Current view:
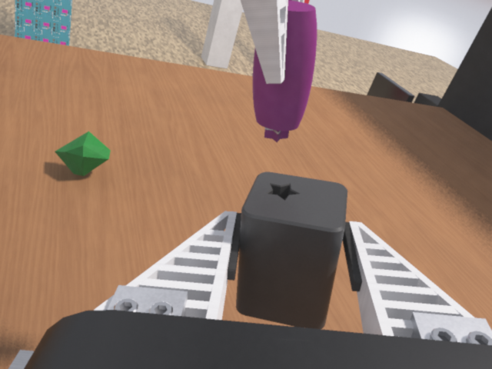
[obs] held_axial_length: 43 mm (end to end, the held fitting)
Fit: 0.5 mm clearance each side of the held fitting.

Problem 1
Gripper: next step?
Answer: Swing the held fitting's tail end 10 degrees away from the camera, pivoting on its leading end. Move the held fitting 4 mm right and 15 mm toward the camera. Then push it straight in.
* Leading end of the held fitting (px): (275, 136)
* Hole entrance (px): (282, 190)
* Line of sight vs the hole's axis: 60 degrees
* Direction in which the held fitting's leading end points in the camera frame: [-0.05, 0.78, 0.63]
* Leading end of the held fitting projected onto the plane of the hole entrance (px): (272, 168)
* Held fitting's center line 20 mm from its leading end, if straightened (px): (281, 77)
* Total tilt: 10 degrees
